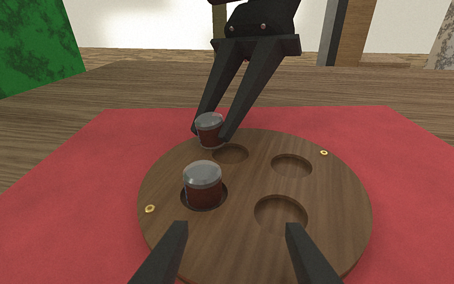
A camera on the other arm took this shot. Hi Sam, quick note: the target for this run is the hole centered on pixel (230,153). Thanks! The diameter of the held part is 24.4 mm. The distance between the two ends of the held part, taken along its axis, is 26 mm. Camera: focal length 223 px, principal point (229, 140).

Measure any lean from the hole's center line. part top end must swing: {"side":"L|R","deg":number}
{"side":"R","deg":8}

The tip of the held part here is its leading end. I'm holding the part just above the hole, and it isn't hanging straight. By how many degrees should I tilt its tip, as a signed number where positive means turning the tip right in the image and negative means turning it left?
-8°

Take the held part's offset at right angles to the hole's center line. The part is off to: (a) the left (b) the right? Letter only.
a

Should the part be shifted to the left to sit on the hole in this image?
No

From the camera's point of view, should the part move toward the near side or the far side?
Toward the near side.
